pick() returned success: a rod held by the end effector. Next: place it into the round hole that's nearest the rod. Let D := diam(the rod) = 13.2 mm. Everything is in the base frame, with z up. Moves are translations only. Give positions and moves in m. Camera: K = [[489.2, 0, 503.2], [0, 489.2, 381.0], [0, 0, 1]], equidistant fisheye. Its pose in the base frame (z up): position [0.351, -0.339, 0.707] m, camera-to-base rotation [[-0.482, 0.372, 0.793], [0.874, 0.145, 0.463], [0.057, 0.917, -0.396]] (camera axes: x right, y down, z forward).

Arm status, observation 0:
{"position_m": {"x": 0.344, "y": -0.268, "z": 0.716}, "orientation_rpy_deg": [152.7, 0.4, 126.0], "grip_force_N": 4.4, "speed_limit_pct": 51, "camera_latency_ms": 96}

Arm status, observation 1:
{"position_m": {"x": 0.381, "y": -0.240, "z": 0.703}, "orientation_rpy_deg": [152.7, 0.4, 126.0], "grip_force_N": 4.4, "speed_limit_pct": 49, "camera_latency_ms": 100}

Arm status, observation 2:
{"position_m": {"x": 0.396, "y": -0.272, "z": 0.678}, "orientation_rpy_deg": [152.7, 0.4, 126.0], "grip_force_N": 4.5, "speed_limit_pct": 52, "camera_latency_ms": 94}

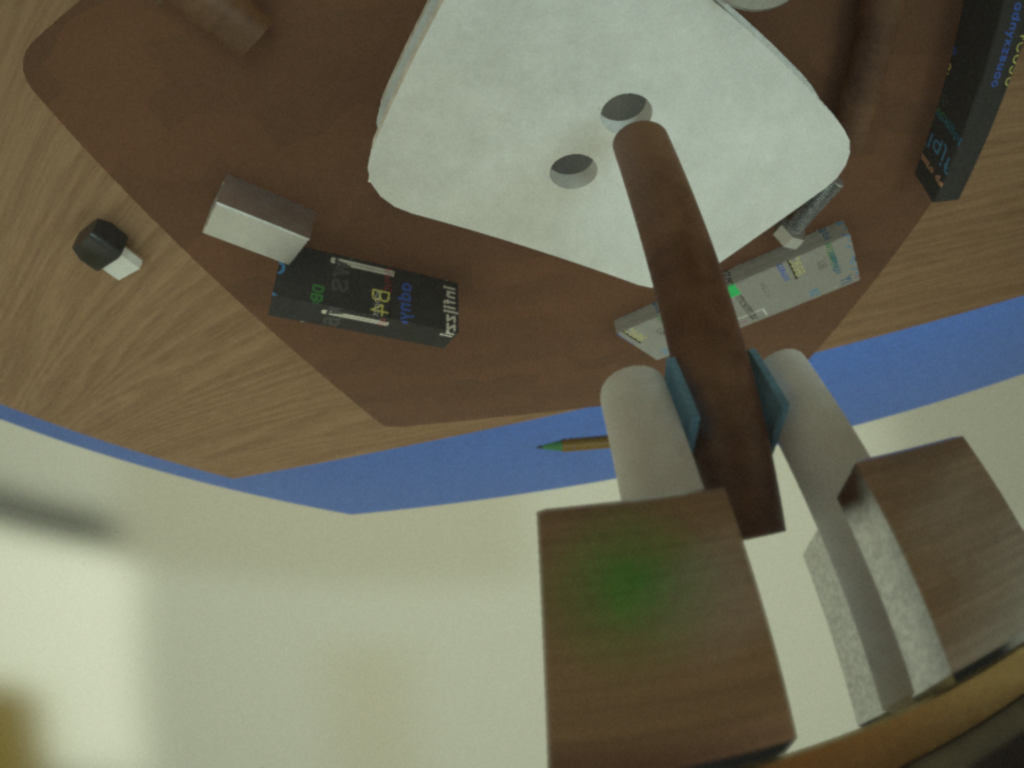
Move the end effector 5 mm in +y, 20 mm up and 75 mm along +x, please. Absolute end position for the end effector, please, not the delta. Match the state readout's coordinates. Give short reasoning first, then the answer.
Now at {"x": 0.396, "y": -0.272, "z": 0.678}
Move by {"x": 0.075, "y": 0.005, "z": 0.020}
x: 0.396 + 0.075 = 0.471
y: -0.272 + 0.005 = -0.267
z: 0.678 + 0.020 = 0.698
Final answer: {"x": 0.471, "y": -0.267, "z": 0.698}
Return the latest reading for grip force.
4.5 N
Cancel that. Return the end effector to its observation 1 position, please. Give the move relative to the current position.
{"x": -0.015, "y": 0.032, "z": 0.025}
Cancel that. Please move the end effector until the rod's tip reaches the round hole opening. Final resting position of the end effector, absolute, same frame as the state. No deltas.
{"x": 0.398, "y": -0.270, "z": 0.663}
